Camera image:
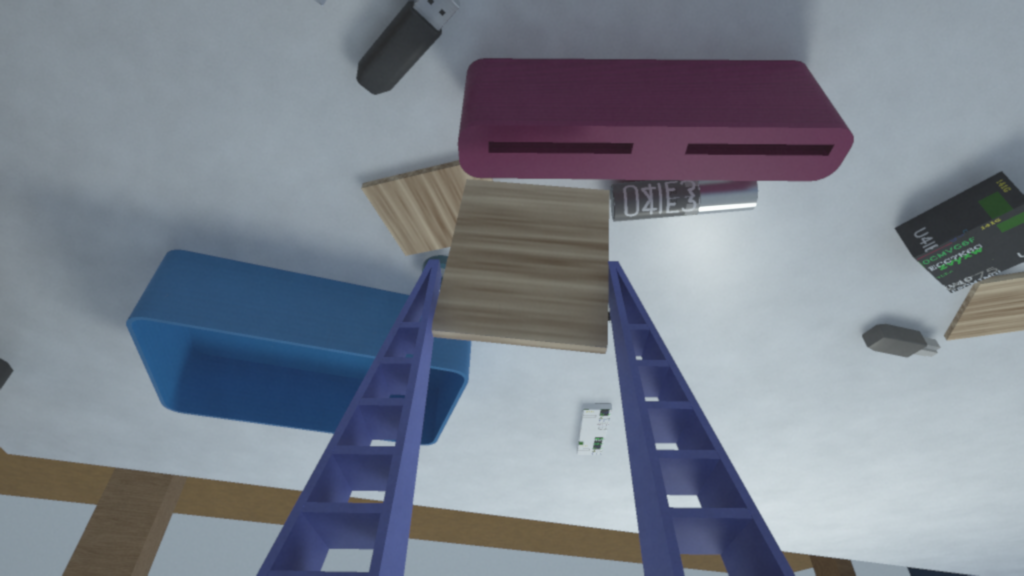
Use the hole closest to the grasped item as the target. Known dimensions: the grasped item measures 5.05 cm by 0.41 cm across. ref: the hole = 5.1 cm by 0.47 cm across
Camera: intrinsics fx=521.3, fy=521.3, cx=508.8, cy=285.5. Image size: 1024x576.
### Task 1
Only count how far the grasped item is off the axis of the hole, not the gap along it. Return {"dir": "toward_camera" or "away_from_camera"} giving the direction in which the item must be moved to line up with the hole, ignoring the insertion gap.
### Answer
{"dir": "toward_camera"}
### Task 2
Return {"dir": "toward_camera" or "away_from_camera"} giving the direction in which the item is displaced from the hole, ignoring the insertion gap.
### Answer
{"dir": "away_from_camera"}
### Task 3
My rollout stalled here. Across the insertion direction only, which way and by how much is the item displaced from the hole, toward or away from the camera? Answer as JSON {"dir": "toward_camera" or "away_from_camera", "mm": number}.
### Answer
{"dir": "away_from_camera", "mm": 8.6}
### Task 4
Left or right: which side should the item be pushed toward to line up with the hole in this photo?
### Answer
right
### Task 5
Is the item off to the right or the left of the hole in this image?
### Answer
The left
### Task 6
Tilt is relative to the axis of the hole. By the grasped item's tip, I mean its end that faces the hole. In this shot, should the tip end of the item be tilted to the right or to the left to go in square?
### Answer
It should be tilted to the left.
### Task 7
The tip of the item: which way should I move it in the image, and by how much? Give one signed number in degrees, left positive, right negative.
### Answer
6°
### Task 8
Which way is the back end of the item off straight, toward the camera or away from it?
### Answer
Away from the camera, by 3°.
